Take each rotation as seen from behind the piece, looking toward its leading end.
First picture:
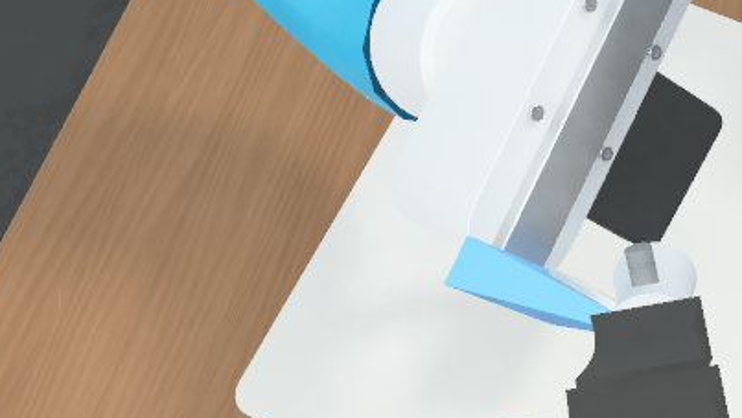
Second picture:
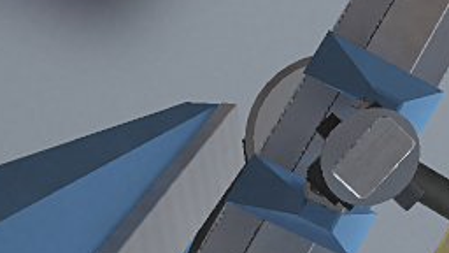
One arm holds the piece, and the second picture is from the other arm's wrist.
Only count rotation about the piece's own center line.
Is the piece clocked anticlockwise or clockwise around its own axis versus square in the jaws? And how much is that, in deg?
Anticlockwise, 15 degrees
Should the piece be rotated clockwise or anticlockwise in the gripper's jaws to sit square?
Clockwise
